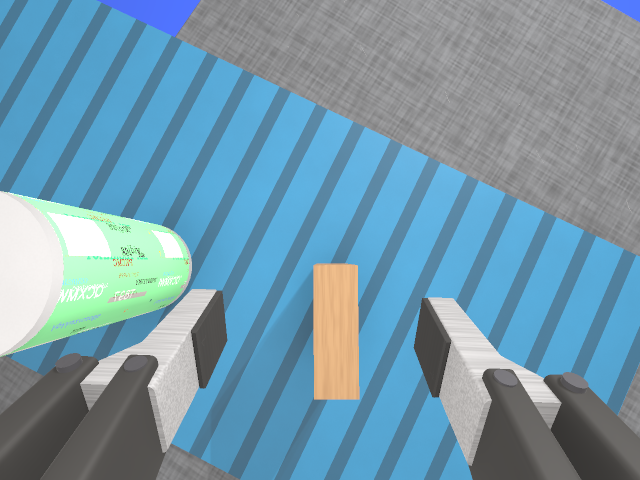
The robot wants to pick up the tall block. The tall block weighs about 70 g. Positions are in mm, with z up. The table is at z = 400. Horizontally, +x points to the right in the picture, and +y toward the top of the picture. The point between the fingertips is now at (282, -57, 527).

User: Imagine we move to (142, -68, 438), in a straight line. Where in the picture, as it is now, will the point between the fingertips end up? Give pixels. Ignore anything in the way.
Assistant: (101, 309)

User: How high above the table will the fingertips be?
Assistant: 38 mm

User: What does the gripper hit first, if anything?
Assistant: The can
